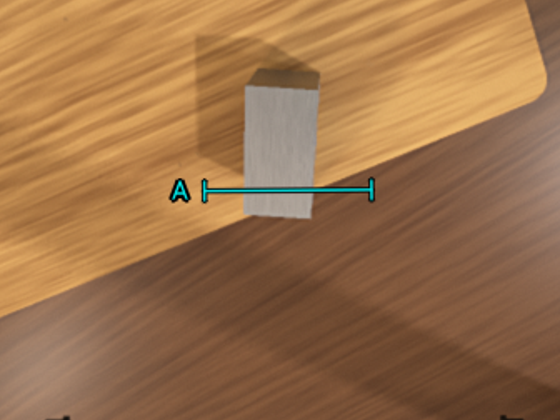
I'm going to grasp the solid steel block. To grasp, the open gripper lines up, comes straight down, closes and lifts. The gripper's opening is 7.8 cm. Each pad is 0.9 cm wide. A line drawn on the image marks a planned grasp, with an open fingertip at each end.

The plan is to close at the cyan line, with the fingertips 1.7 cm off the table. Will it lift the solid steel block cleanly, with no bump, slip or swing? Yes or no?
Yes
